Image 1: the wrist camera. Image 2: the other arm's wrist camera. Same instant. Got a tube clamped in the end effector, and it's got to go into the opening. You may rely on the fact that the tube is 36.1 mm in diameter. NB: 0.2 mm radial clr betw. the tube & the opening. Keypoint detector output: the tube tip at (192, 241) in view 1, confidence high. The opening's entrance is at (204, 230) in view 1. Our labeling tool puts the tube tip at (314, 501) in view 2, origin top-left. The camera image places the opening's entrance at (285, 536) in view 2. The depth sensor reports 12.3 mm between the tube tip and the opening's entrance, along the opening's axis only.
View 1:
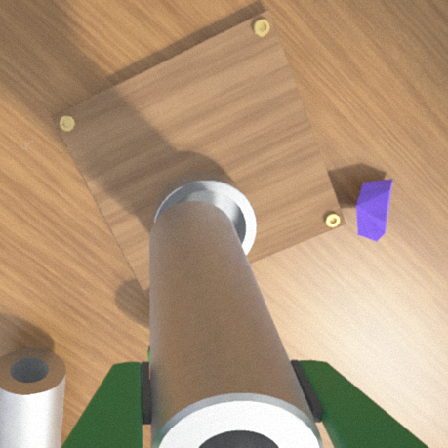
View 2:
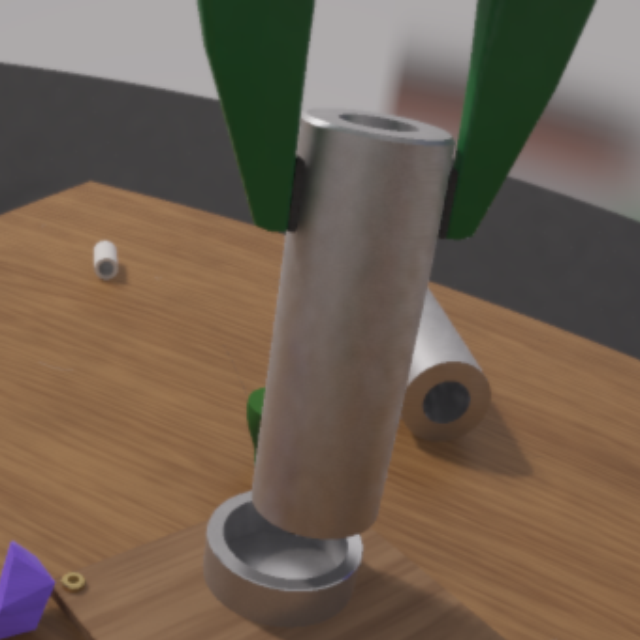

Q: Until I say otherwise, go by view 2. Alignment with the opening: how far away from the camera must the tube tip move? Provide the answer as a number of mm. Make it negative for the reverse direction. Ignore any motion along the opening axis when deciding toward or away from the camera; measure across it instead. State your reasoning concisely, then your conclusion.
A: View 2: tip at (314, 501), opening at (285, 536)
View 1: tip at (192, 241), opening at (204, 230)
Let g be the gap along the axis, d the offset away from view 2's camera, and s the offset to the right in view 2
s ≈ 6.1 mm
In view 2 it looks 11.2 mm out along the axis: 0.78 g + 0.62 d - 0.01 s = 11.2
In view 1 it looks -6.3 mm across the axis (right is positive): -0.67 d - 0.75 s = -6.3
Solving: g = 12.4 mm, d = 2.6 mm
Answer: -2.6

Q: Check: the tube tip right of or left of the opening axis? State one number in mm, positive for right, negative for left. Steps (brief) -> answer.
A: Tip at (314, 501), opening at (285, 536)
Gap along the axis ≈ 12.3 mm
Pushed straight in, it lands at (307, 534)
Its miss has a component of 21.3 px right
Scale that way ≈ 3.47 px/mm
Offset = 21.3 / 3.47 = 6.1 mm
Answer: +6.1

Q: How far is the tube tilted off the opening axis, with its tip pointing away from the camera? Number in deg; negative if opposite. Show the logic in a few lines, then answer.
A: If it were straight, the tube would be seen about 54° from end-on
It's seen about 57° from end-on
Its tail end leans 57 - 54 = 3° away from the camera, so its tip points toward the camera
Answer: -3

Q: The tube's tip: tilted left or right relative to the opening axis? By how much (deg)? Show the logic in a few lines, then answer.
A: Tip at (314, 501)
50 mm back along its center line: (344, 337)
If it were straight, that would be at (346, 343)
The difference has a component of 3.5 px left
At about 3.97 px/mm, that's 3.5 / 3.97 = 0.9 mm
Its tail end leans asin(0.9 / 50) = 1° that way, so its tip points right
Answer: Right, 1°
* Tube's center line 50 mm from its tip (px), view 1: (206, 310)
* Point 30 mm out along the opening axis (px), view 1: (214, 258)
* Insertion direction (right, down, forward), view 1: [0.01, -0.33, 0.94]
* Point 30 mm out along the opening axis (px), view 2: (302, 449)
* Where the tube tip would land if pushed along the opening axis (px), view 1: (189, 230)
